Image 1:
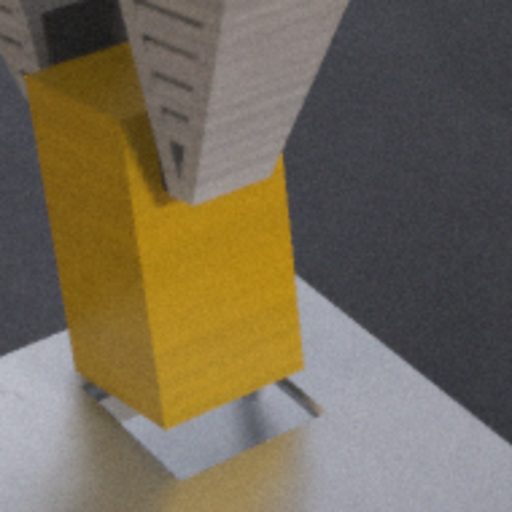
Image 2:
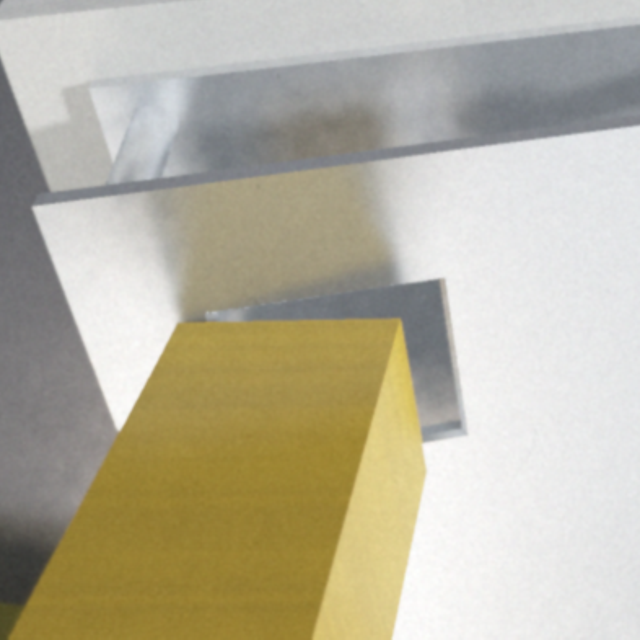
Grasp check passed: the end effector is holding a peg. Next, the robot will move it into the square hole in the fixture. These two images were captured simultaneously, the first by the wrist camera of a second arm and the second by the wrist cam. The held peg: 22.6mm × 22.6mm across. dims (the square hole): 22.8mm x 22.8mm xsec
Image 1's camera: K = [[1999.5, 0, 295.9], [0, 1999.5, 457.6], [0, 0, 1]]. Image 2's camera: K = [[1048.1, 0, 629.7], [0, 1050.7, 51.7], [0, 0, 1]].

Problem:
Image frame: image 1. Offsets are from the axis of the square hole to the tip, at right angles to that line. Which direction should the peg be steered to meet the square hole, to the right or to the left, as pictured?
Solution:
It should be steered to the right.
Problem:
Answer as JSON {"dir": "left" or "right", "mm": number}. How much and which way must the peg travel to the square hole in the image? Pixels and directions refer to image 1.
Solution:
{"dir": "right", "mm": 1.9}
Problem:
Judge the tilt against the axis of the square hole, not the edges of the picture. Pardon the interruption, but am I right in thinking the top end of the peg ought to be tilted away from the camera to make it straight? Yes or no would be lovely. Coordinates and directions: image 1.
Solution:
No
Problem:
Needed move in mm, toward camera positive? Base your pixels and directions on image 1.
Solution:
3.3 mm
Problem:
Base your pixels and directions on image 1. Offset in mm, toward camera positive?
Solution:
-3.3 mm
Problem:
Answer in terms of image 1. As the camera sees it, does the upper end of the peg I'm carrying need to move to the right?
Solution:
Yes
